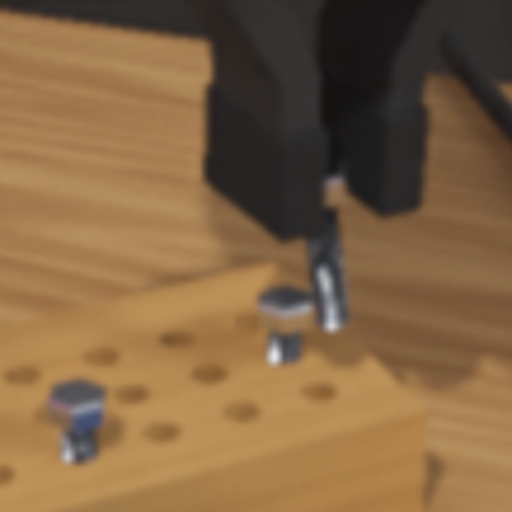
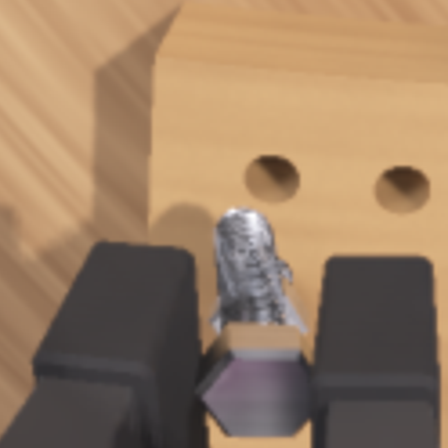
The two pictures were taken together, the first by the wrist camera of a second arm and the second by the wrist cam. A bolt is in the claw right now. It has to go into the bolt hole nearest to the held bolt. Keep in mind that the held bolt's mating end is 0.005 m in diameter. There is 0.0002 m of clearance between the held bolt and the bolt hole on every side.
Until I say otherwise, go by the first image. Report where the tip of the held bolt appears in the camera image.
(332, 320)

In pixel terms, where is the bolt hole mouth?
(319, 392)

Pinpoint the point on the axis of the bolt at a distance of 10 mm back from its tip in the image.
(325, 259)

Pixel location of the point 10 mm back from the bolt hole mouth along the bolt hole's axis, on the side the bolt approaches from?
(320, 331)

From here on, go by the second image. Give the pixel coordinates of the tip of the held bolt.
(243, 231)

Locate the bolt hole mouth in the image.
(272, 179)

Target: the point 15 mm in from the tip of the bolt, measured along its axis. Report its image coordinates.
(254, 326)

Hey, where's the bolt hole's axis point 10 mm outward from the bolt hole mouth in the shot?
(263, 228)

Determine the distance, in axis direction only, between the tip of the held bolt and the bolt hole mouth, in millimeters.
11.7

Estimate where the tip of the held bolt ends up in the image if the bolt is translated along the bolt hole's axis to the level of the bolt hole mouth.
(255, 173)

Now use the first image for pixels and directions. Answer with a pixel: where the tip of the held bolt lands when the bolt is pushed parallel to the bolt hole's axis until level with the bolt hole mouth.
(330, 390)

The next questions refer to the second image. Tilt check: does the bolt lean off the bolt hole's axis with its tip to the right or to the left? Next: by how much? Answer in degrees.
8° left

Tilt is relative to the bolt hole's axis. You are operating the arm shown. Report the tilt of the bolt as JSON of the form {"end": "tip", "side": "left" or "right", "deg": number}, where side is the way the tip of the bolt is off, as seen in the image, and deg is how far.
{"end": "tip", "side": "left", "deg": 8}

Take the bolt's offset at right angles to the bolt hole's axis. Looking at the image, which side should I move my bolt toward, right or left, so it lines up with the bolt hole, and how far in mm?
Right, 1.6 mm
